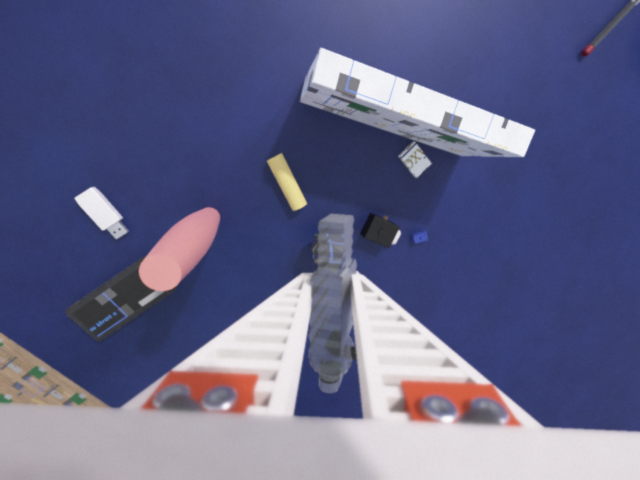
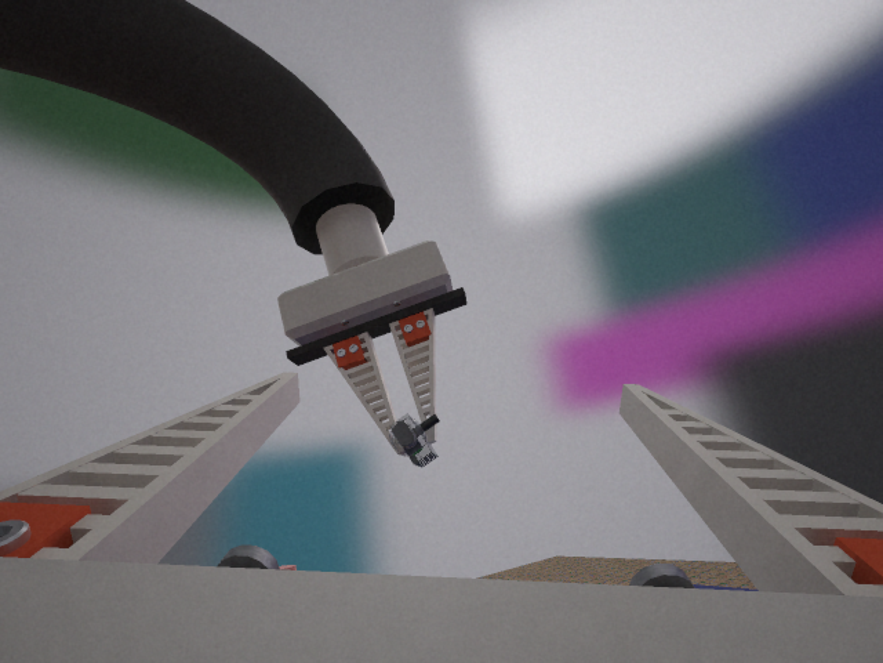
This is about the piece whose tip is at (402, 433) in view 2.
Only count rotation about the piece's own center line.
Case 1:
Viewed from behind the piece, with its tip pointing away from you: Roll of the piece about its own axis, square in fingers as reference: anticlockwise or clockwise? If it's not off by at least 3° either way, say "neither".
Clockwise
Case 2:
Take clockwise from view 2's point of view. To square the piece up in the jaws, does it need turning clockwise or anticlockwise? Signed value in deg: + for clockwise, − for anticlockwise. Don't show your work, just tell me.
14
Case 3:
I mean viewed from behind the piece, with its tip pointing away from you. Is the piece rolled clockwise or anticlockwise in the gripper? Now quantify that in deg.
Clockwise, 14°
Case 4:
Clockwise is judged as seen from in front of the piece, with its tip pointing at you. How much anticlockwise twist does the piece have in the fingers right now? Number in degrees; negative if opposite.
14
